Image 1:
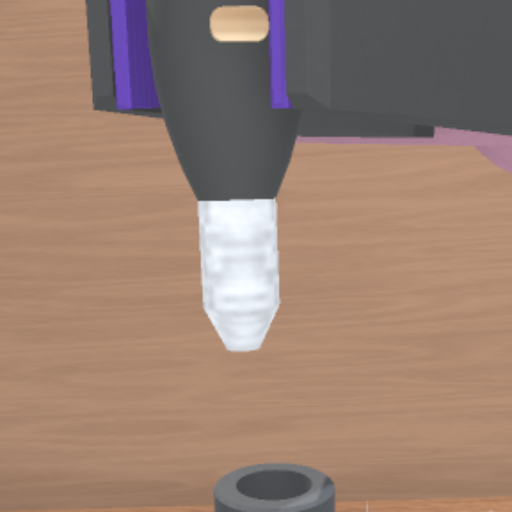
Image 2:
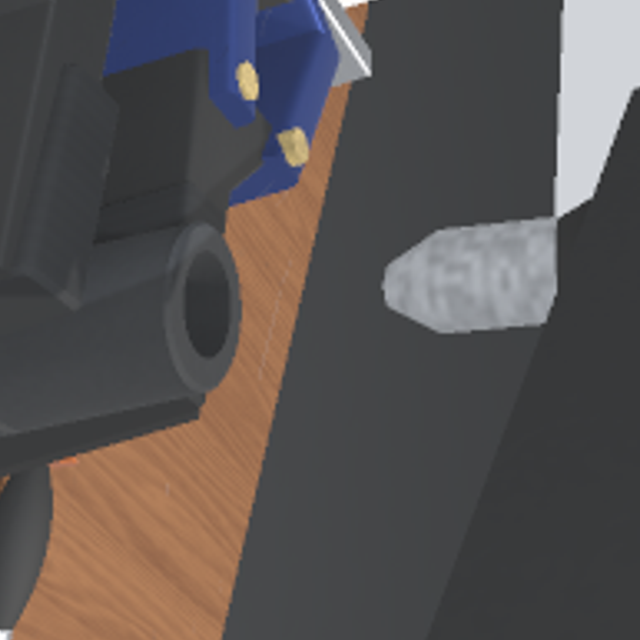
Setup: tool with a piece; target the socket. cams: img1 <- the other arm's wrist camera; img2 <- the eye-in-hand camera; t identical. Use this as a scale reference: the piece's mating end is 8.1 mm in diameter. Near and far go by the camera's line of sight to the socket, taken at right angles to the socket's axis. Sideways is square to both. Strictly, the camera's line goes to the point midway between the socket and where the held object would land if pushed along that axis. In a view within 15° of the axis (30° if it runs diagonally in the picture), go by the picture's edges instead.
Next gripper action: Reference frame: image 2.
Tilt the piece's rear end 6° toward the top of the picture, pivoting on its tip. Move the piece 2 mm toward the top of the picture and 2 mm to the near side. Then push it straight in.
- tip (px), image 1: (243, 348)
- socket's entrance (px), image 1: (274, 484)
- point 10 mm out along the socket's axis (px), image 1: (272, 399)
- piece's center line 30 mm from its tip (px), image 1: (230, 56)
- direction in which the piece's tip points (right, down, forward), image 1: [0.03, 0.98, 0.19]
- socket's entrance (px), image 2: (208, 303)
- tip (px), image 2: (390, 285)
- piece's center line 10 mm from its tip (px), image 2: (501, 274)
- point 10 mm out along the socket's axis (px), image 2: (317, 279)
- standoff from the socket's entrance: 16 mm
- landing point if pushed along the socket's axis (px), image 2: (222, 323)
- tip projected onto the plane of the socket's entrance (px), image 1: (247, 483)

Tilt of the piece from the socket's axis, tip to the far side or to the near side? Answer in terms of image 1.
near side

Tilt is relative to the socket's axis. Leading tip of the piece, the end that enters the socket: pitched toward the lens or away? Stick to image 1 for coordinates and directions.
Toward the lens
